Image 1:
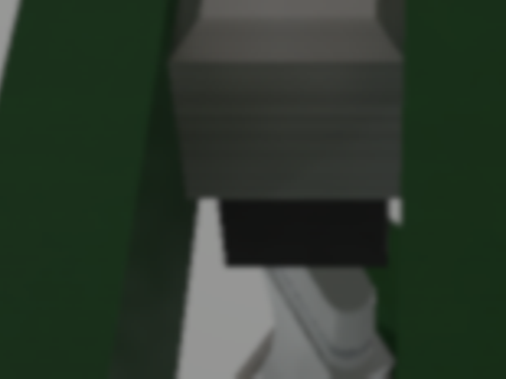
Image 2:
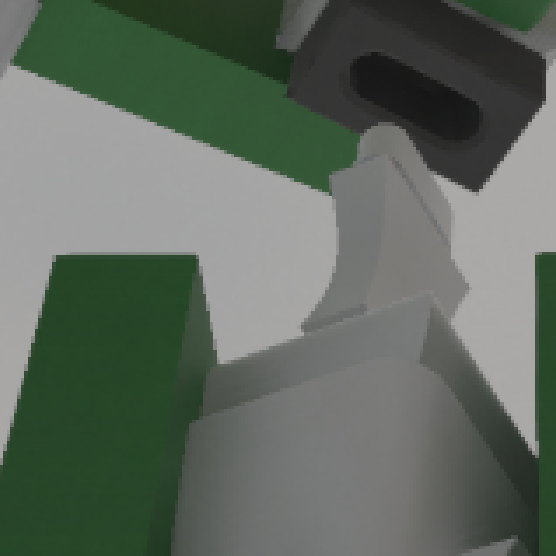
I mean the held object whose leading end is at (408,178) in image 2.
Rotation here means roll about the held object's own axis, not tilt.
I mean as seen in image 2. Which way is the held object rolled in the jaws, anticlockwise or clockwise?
Anticlockwise

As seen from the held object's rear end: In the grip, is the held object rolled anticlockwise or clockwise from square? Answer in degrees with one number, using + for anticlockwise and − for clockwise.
25

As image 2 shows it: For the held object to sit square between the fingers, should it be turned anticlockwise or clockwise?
Clockwise

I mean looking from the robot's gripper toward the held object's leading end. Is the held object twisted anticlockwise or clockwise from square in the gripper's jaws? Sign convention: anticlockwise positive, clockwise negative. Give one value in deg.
25
